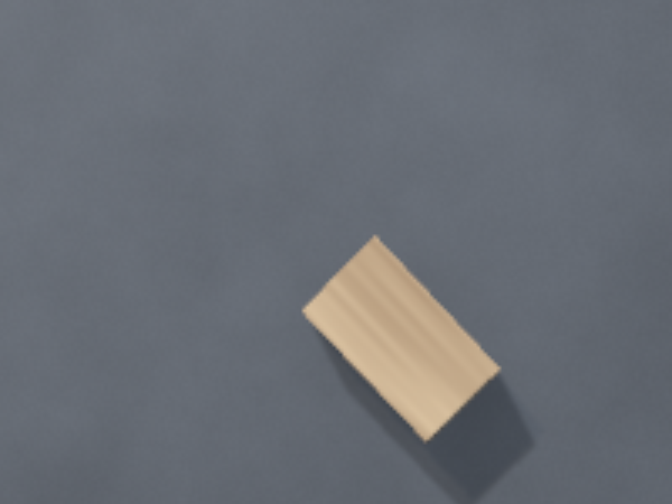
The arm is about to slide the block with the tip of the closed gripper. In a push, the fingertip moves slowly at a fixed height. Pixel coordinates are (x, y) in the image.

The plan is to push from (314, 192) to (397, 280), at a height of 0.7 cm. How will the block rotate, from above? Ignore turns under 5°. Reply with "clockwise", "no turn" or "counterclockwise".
clockwise
